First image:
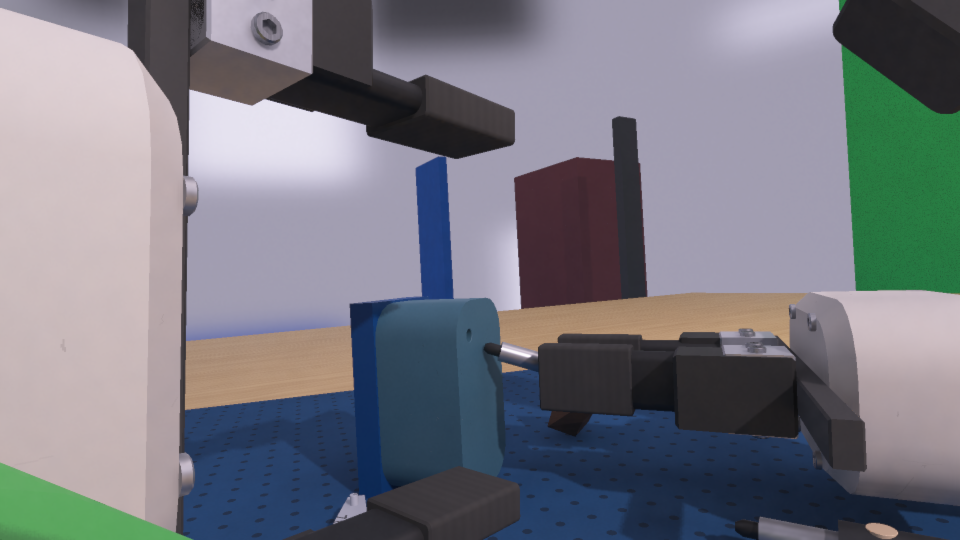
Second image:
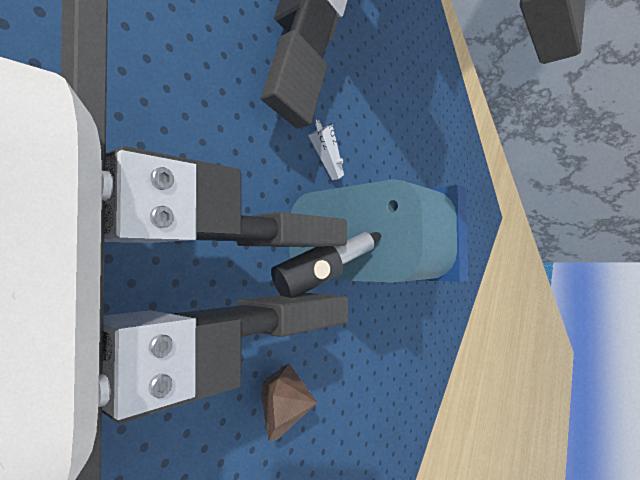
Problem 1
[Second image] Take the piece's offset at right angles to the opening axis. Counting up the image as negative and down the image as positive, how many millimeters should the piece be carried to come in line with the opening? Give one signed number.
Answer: -11.3 mm
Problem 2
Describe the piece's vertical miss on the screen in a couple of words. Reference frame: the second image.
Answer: Too far down
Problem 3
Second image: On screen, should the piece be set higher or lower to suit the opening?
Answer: higher
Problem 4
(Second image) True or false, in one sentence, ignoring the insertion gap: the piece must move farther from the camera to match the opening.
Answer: False, it must not move farther from the camera.
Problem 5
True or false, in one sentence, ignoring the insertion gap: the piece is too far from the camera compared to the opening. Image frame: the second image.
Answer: True, it is too far from the camera.
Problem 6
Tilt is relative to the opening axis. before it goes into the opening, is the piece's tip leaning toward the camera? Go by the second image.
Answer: yes
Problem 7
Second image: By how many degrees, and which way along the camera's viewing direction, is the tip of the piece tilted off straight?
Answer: 15.9° toward the camera
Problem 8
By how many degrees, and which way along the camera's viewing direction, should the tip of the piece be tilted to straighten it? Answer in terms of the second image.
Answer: 15.9° away from the camera
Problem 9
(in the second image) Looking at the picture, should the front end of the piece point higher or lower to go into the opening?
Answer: lower
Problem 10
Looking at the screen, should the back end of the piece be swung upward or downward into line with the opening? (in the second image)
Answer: upward
